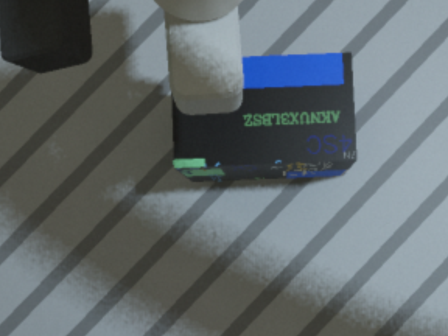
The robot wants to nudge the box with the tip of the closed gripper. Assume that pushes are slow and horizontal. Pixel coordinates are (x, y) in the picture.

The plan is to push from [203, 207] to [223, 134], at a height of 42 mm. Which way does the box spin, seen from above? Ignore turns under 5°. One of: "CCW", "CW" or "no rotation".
CW
